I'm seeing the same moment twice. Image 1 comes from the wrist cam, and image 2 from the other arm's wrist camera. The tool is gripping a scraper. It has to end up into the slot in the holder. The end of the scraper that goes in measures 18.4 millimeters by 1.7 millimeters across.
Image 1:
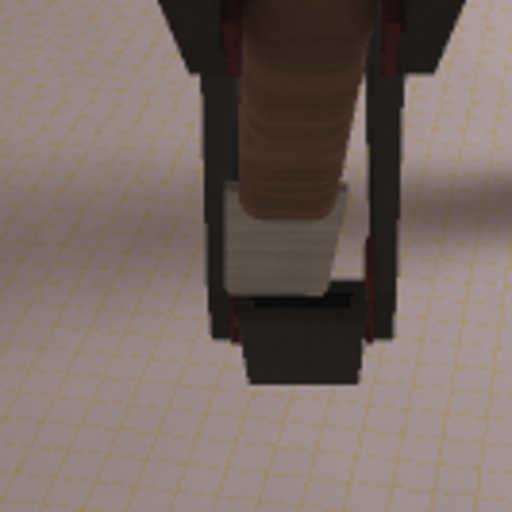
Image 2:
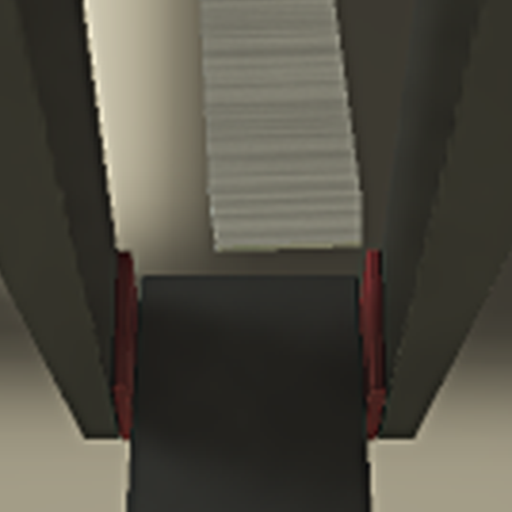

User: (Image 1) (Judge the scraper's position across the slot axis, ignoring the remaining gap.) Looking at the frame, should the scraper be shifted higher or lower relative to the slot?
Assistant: Higher

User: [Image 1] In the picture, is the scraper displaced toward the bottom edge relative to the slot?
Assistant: Yes

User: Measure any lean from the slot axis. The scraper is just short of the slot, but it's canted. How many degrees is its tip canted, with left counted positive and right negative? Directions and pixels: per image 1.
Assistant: +3°

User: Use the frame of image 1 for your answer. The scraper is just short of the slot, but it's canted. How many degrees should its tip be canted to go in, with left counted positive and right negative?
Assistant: -3°

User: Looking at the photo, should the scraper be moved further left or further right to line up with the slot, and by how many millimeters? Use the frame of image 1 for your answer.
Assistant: Further right, 4.8 mm

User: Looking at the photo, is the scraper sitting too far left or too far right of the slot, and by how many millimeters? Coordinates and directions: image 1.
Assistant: Too far left, 4.8 mm
